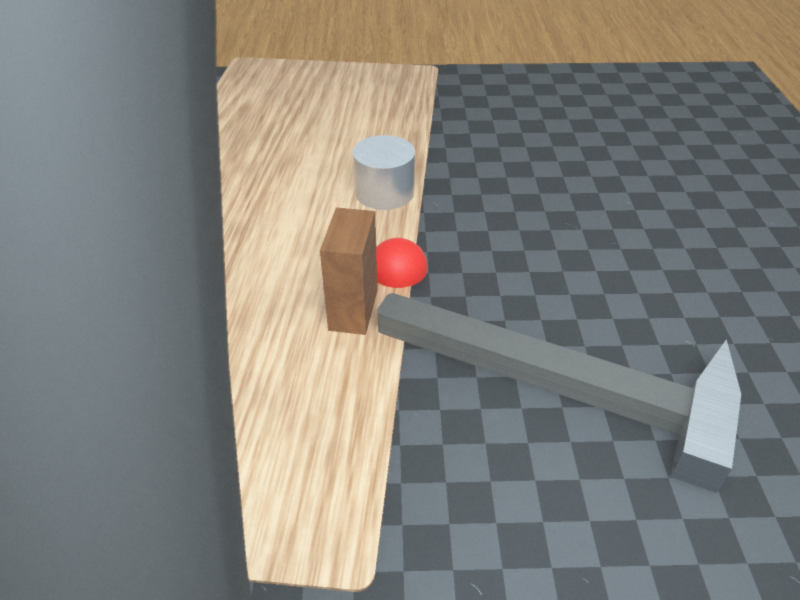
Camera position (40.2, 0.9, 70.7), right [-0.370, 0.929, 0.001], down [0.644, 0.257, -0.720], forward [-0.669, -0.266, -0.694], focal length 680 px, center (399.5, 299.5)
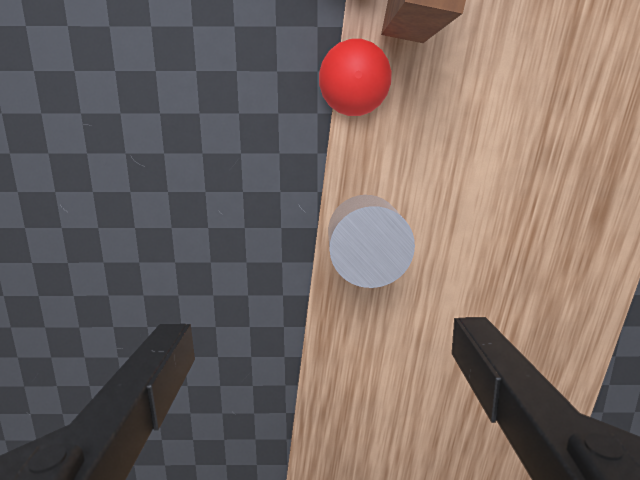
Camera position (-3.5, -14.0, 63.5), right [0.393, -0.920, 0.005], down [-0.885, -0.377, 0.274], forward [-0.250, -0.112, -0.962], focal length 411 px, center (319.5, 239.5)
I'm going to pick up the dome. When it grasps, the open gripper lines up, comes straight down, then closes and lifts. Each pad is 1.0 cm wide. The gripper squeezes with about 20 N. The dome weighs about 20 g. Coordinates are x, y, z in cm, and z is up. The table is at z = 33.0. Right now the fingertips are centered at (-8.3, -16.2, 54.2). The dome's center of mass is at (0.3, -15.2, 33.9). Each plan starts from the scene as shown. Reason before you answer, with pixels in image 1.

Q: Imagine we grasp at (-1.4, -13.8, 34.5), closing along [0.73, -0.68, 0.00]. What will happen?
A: Open fingertips: (384, 257) and (455, 235)
Their height above the table: 1.5 cm
Way in: a finger hits the dome at (385, 251).
Answer: A finger hits the dome on the way in.

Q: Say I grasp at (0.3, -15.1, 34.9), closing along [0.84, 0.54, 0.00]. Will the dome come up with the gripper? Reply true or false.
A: Open fingertips: (391, 226) and (405, 277)
Their height above the table: 1.9 cm
Way in: clear.
The fingers overlap it by 0.6 cm from their tips.
They meet a corner or a slope.
That's too steep for friction to hold.
Answer: false
